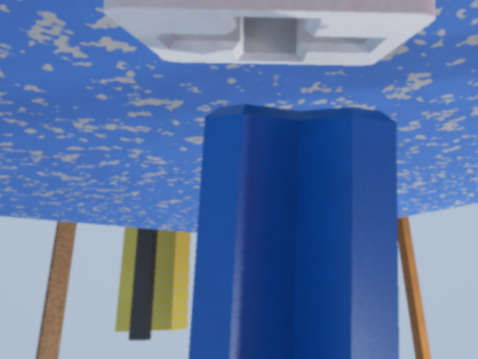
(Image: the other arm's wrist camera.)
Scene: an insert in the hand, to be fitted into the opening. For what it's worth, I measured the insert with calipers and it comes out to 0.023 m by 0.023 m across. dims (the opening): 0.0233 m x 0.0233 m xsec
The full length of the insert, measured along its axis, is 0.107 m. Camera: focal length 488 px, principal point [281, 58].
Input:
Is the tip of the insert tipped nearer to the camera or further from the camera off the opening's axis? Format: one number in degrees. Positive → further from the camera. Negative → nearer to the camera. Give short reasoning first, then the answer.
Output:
Tip at [301, 113]
20 mm back along its center line: [296, 288]
If it were straight, that would be at [300, 286]
The difference has a component of 2.3 px nearer to the camera
At about 2.6 px/mm, that's 2.3 / 2.6 = 0.9 mm
Its back end leans asin(0.9 / 20) = 3° that way, so its tip points further from the camera
Answer: 3
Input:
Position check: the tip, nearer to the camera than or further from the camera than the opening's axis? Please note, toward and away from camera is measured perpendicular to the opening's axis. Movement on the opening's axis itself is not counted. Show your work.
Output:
Tip at [301, 113], opening at [270, 44]
Gap along the axis ≈ 7.8 mm
Pushed straight in, it lands at [301, 51]
Its miss has a component of 6.9 px further from the camera
Scale that way ≈ 1.54 px/mm
Offset = 6.9 / 1.54 = 4.5 mm
Answer: further
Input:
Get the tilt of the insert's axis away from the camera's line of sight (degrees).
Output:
84°
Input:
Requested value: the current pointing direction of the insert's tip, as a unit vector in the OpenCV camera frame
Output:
[0.04, -0.98, 0.21]
